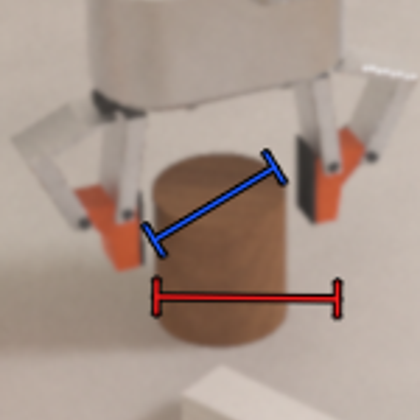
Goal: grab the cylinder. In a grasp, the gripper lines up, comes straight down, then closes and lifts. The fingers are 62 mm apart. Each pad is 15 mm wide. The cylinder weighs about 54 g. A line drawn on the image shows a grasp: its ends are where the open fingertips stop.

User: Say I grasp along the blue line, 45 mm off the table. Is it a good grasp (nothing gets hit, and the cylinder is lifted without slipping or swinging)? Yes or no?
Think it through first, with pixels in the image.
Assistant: Open fingertips: [154, 240] and [274, 167]
Way in: clear.
The fingers overlap it by 6 mm from their tips.
Width at the pads: 46 mm
Once gripped, the pads press on it head-on.
Weight: about 54 g
Center of mass: [220, 249], 1 mm horizontally from the middle of where it's gripped
The pads can hold that.
Answer: Yes
